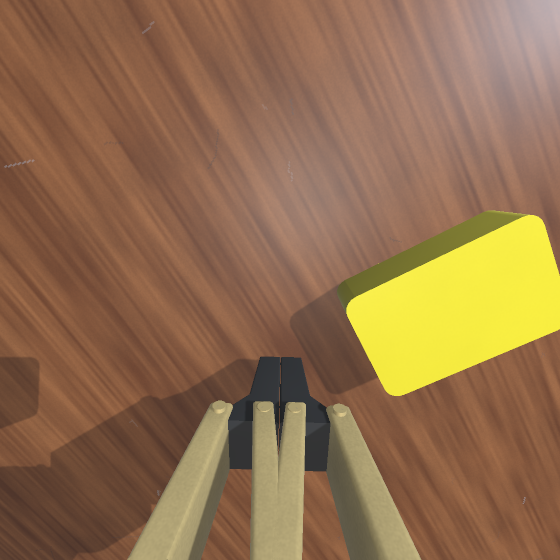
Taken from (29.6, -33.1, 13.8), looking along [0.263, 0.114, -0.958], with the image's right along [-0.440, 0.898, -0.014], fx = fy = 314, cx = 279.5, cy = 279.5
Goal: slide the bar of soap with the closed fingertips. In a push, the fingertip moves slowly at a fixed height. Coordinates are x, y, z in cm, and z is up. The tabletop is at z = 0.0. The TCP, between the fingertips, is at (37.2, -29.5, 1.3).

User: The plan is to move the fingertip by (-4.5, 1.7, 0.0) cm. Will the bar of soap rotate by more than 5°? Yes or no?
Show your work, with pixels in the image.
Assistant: The push goes from (280, 376) to (361, 310).
In the image, it goes mostly right.
The center of mass is at (443, 303).
The push's line passes above the center of mass.
Pushing right, above the center of mass, turns it clockwise.
Answer: Yes

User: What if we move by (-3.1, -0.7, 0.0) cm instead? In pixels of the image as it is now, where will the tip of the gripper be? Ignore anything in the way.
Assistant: (297, 313)
